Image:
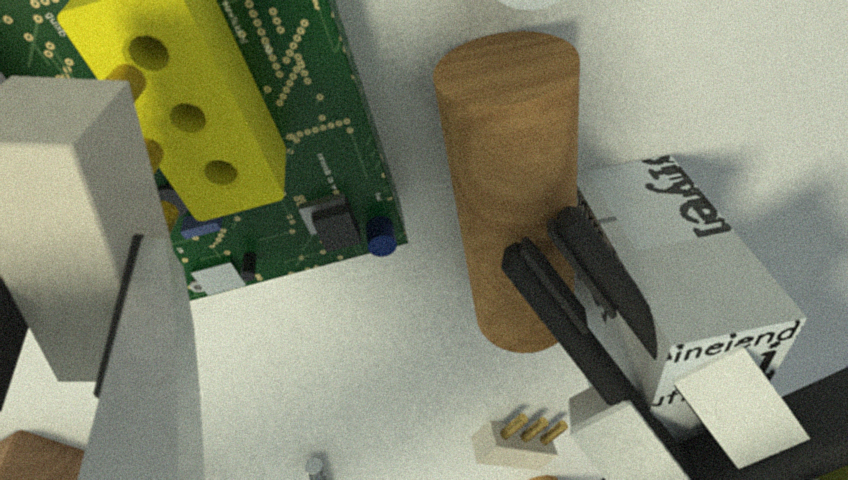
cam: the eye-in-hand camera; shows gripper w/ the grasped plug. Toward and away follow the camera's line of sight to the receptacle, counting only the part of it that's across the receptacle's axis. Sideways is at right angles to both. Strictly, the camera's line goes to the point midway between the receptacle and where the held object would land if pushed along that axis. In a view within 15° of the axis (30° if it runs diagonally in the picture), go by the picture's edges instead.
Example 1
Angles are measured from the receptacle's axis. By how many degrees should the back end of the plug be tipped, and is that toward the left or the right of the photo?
6°, toward the right.

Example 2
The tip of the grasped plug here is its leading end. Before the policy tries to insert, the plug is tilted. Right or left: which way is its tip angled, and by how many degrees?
Right, 6 degrees

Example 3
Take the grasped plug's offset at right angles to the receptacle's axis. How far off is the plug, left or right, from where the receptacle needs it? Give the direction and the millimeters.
4.1 mm left

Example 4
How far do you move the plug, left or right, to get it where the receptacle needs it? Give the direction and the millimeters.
4.1 mm right

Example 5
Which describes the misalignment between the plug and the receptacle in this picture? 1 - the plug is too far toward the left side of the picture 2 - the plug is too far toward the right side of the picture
1

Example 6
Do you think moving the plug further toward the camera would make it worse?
No

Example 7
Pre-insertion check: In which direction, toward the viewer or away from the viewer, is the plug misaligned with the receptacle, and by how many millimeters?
Away from the viewer, 3.7 mm

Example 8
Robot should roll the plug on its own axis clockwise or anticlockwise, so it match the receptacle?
anticlockwise

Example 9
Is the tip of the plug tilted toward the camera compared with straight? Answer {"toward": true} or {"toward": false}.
{"toward": false}

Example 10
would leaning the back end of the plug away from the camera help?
yes
